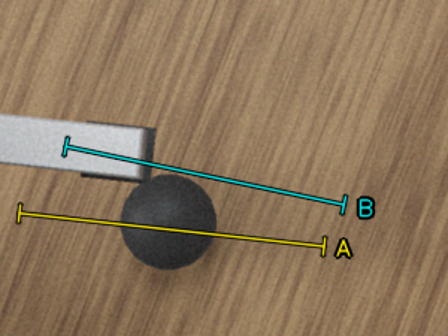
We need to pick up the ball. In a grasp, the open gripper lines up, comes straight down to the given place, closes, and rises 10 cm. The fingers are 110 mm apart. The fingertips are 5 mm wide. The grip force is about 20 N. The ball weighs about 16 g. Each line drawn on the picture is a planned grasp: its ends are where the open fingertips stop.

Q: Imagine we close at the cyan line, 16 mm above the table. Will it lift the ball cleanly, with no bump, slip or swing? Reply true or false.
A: false
